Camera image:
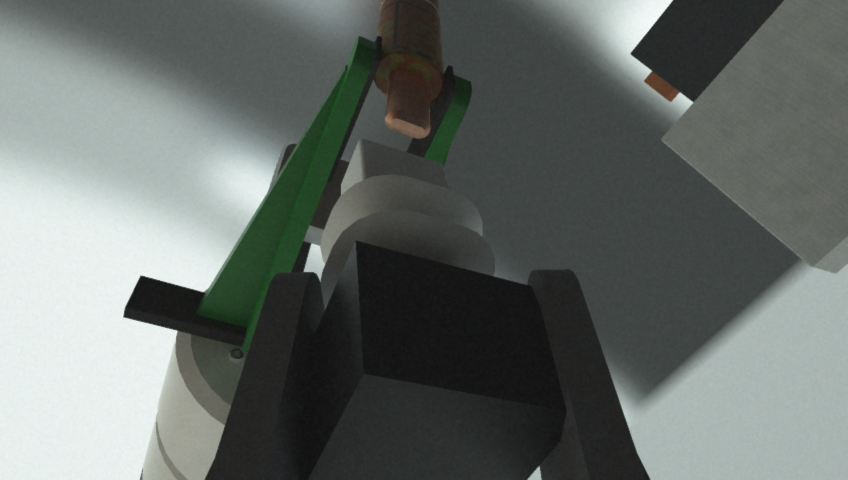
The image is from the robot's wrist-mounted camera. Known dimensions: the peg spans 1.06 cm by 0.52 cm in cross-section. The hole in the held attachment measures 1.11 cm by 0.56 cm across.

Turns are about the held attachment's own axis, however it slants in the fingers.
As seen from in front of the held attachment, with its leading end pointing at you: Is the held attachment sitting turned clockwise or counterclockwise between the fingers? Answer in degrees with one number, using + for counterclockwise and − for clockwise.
23.8

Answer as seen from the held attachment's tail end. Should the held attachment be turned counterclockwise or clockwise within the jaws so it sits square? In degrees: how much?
23.8° counterclockwise
